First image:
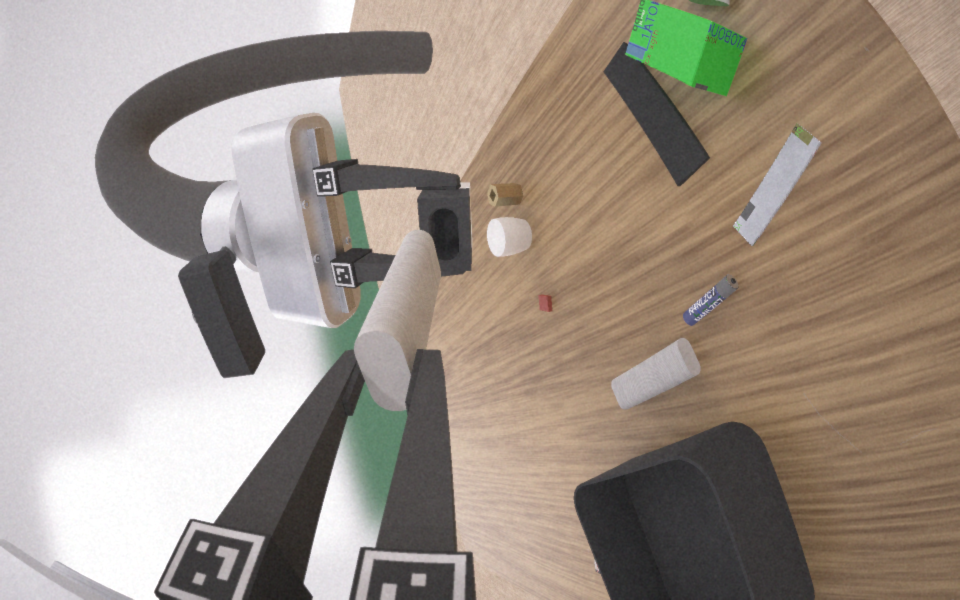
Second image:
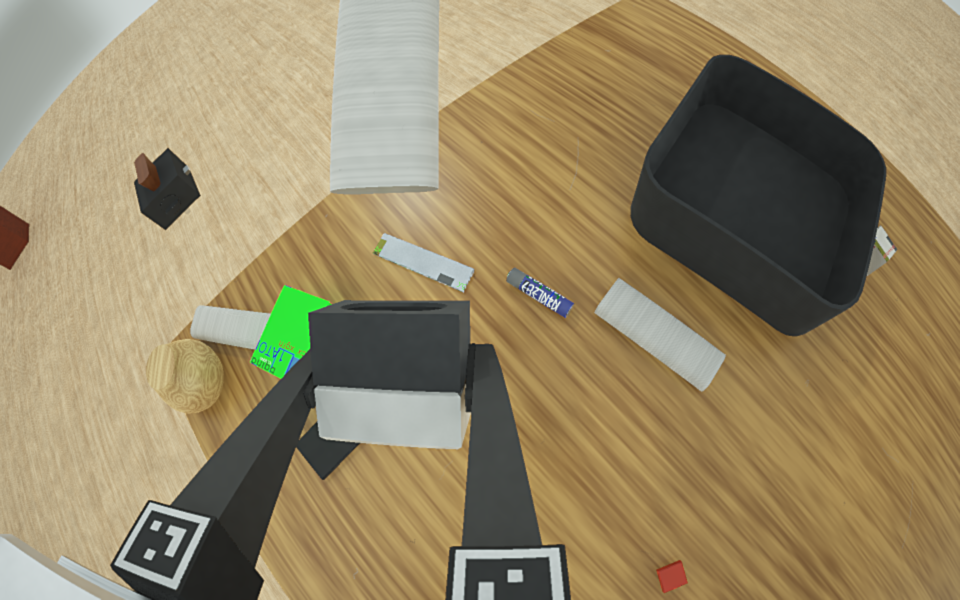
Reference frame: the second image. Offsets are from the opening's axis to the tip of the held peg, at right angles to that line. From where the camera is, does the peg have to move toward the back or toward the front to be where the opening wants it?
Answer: back
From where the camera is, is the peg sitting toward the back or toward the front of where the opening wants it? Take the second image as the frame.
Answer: front
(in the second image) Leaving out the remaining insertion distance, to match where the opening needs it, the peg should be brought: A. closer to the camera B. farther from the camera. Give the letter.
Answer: B
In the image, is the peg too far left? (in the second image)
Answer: Yes
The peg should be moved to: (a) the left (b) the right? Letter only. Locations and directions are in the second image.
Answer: b
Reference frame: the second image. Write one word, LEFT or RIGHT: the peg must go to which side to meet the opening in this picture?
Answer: RIGHT
